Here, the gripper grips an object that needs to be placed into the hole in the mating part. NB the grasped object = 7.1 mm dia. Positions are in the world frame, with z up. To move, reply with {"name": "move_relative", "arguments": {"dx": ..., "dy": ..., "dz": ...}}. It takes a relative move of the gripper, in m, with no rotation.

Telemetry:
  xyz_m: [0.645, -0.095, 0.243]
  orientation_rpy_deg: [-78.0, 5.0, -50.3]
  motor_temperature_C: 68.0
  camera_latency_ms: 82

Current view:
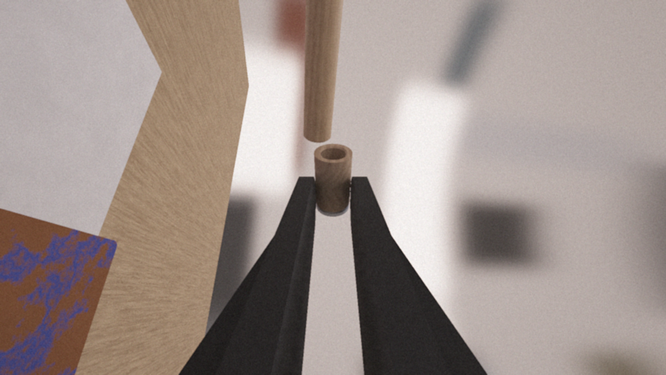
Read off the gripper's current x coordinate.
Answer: 0.645 m
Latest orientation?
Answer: [-78.0, 5.0, -50.3]
